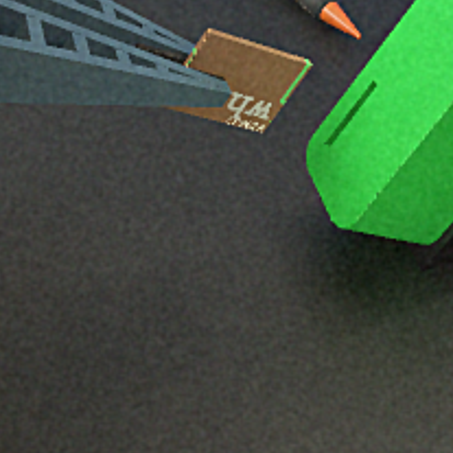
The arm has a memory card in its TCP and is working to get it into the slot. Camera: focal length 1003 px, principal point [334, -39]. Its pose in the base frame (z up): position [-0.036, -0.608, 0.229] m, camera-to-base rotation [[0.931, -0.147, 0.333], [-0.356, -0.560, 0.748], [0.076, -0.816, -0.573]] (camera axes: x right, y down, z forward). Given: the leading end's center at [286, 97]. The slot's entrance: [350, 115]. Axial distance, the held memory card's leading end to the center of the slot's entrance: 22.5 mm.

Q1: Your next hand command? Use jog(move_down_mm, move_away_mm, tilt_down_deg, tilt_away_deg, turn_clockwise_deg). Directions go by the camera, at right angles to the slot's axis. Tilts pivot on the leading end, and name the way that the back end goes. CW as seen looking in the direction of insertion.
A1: jog(-0.1, 0.1, 0, 0, 0)
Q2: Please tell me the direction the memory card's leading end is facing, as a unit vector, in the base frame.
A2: [0.85, 0.00, -0.52]
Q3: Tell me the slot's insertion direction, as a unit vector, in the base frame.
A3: [0.85, 0.00, -0.52]
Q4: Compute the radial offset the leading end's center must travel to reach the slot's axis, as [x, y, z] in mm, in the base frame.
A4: [0.0, 0.1, 0.0]
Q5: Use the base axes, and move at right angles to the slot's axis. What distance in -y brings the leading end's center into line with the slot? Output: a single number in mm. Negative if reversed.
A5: -0.1
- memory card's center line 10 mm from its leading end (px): [255, 88]
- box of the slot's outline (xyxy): [324, 79, 377, 150]
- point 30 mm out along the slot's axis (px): [263, 90]
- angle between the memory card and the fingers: 0.4°
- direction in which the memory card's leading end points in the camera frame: [0.75, 0.30, 0.58]
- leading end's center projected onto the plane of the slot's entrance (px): [350, 115]
